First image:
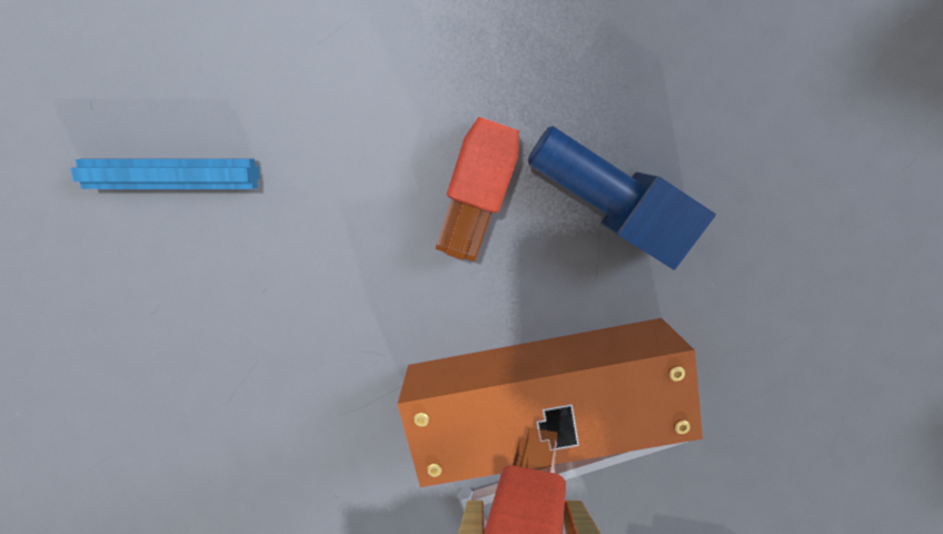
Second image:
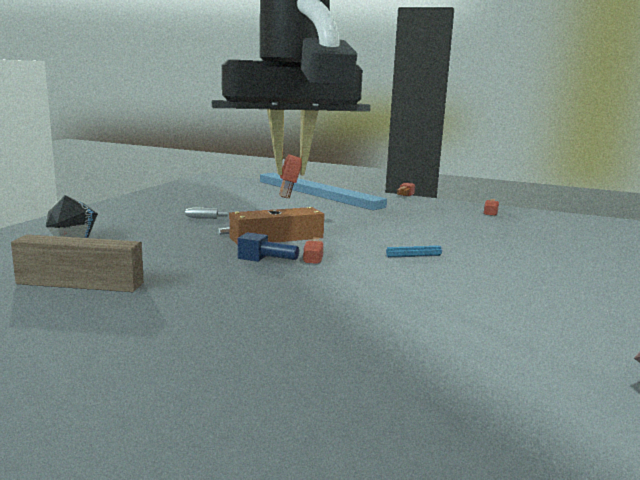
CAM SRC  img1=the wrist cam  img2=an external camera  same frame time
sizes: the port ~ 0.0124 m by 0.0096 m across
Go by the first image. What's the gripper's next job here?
Swing the held connector's tail end 15.6° right, pivoting on its tip. Roll it 11.4° counterclockwise, as seen from its tail end. Move the held connector 6 mm right and 6 mm to the far side. Then push it straight in.
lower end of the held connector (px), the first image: (542, 449)
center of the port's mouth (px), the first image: (560, 427)
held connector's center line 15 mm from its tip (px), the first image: (532, 495)
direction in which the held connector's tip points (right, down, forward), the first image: [0.26, -0.31, 0.91]
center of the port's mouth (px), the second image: (274, 212)
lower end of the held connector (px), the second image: (283, 196)
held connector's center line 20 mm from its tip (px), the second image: (289, 174)
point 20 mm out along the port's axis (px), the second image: (274, 190)
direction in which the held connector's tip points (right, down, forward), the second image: [-0.28, 0.95, 0.16]
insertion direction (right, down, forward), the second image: [-0.04, 0.96, 0.28]
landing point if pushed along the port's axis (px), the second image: (283, 213)
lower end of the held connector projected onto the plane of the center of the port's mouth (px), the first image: (534, 414)
